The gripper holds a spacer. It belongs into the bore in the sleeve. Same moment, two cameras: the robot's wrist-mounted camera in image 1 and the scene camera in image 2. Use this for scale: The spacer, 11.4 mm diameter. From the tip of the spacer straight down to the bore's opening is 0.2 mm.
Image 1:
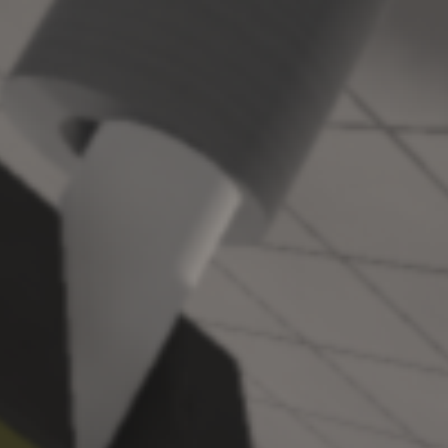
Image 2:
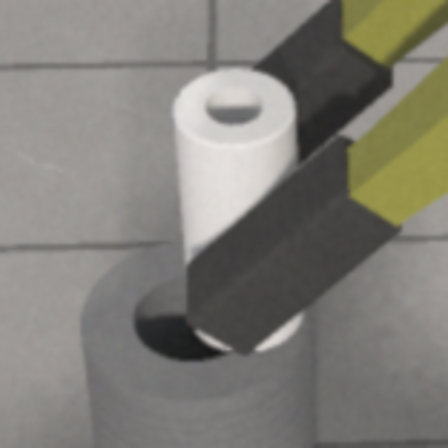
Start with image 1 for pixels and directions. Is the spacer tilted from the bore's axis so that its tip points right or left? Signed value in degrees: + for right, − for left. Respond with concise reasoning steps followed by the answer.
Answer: Tip at [168, 165]
10 mm back along its center line: [102, 282]
If it were straight, that would be at [102, 282]
The difference has a component of 0.0 px right
At about 14.26 px/mm, that's 0.0 / 14.26 = 0.0 mm
Its rear end leans asin(0.0 / 10) = 0° that way
So: 0

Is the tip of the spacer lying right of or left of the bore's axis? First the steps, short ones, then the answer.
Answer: Tip at [168, 165], bore at [130, 164]
Gap along the axis ≈ 0.2 mm
Pushed straight in, it lands at [169, 163]
Its miss has a component of 33.7 px right
Scale that way ≈ 13.65 px/mm
Offset = 33.7 / 13.65 = 2.5 mm
So: Right

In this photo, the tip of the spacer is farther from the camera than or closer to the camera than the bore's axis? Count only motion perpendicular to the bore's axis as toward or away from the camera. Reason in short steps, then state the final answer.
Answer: Image 1: tip at [168, 165], bore at [130, 164]
Image 2: tip at [246, 311], bore at [194, 317]
Let g be the gap along the axis, d the offset away from image 1's camera, and s the offset to the right in image 1
s ≈ 2.5 mm
In image 1 it looks -1.3 mm out along the axis: 0.95 g + 0.31 d = -1.3
In image 2 it looks 5.2 mm across the axis (right is positive): -0.86 d + 0.52 s = 5.2
Solving: g = 0.1 mm, d = -4.5 mm
So: Closer

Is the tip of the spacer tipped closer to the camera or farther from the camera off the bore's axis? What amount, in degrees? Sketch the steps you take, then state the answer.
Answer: If it were straight, the spacer would be seen about 71° from end-on
It's seen about 71° from end-on
Its rear end leans 71 - 71 = 0°
So: 0°
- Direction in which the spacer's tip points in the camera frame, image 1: [0.50, -0.82, 0.28]
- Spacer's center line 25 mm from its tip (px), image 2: [235, 125]
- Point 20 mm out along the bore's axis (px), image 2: [183, 171]
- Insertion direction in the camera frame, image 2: [-0.06, 0.70, 0.71]
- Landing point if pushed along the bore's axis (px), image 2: [246, 312]

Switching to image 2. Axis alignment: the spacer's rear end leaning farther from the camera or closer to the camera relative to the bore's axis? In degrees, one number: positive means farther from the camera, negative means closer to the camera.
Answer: 0
